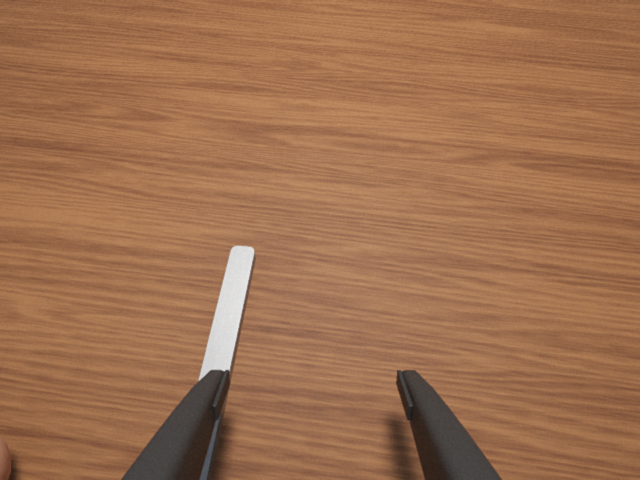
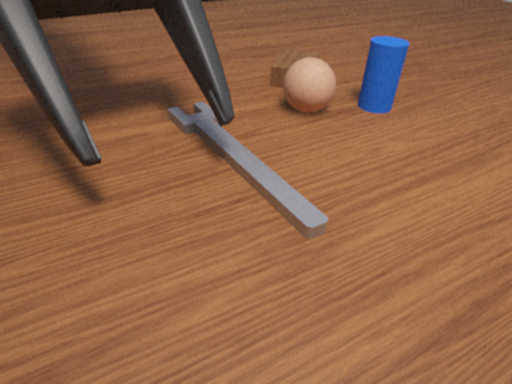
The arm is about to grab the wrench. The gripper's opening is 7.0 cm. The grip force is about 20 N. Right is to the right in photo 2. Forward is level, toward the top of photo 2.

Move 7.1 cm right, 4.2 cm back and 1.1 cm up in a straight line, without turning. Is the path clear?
Yes.
